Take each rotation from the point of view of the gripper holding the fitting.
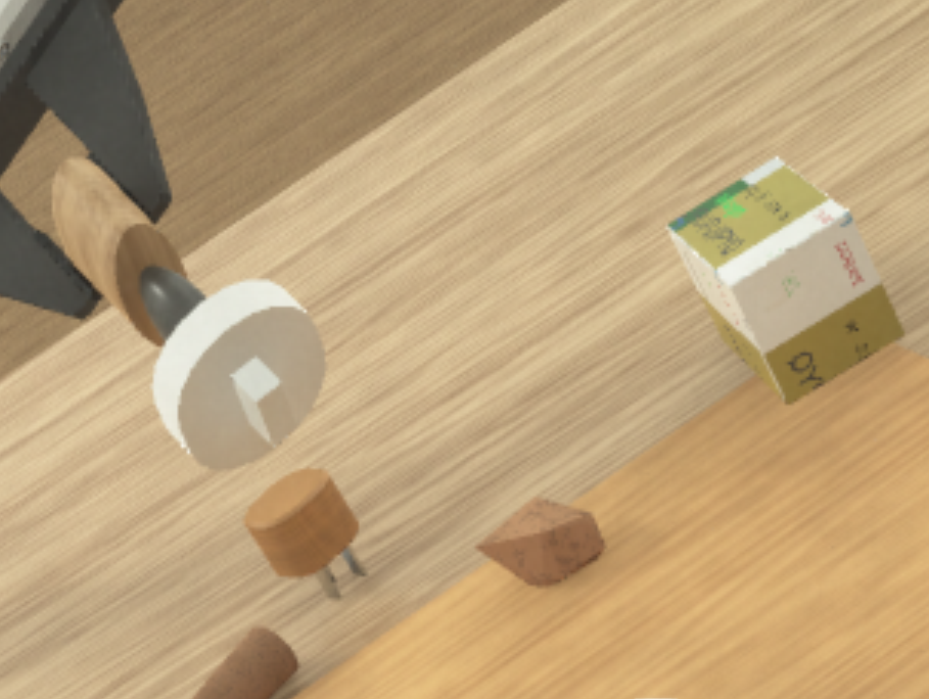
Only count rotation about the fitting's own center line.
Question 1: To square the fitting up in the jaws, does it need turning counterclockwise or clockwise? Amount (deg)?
27° clockwise
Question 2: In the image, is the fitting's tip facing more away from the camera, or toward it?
toward
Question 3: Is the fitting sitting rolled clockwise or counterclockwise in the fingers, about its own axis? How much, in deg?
27° counterclockwise
